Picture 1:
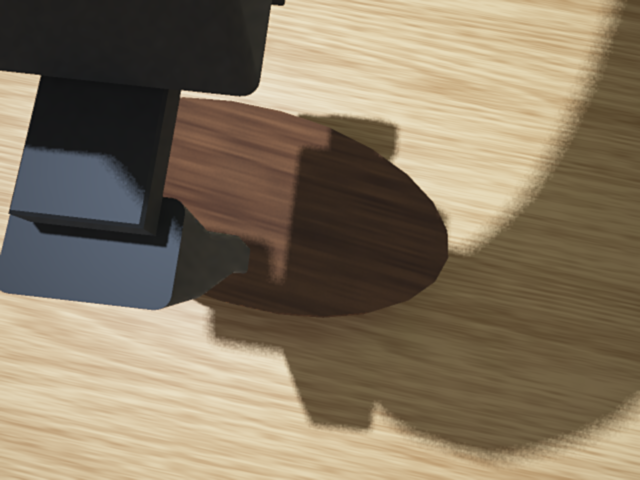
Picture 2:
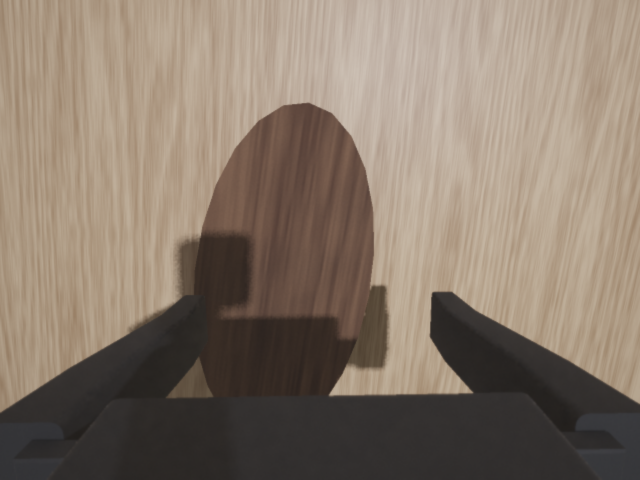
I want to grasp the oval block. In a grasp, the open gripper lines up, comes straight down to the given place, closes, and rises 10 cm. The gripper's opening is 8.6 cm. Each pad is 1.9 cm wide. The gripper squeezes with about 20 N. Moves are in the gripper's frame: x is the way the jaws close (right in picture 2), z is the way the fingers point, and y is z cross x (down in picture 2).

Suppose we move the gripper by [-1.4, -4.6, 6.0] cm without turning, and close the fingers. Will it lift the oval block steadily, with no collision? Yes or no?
Yes

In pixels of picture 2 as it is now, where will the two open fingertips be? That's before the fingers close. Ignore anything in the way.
[201, 185] and [374, 183]

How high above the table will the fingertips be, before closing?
1.6 cm

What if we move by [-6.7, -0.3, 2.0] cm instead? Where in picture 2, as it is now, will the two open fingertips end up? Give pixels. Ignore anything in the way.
[60, 297] and [262, 294]

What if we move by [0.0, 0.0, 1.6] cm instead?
[216, 304] and [420, 301]
